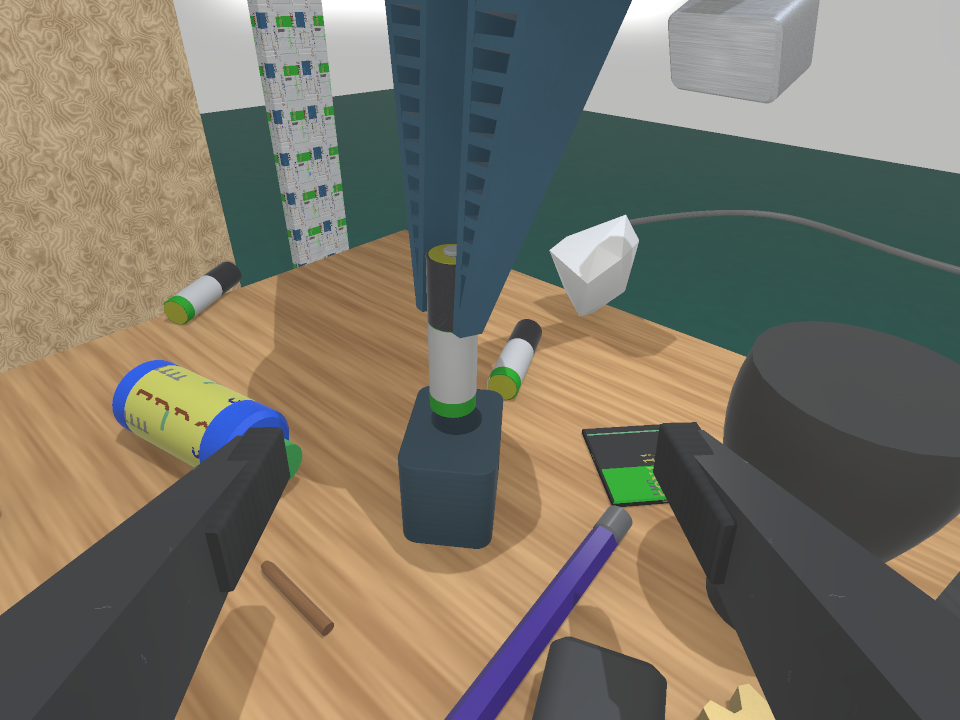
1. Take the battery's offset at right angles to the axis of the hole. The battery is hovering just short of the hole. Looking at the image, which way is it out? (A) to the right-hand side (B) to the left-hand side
B
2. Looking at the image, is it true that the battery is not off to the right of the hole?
Yes
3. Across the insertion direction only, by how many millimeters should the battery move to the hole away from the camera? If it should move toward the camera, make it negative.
+4 mm
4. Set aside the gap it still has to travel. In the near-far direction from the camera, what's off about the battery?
It's too near the camera.
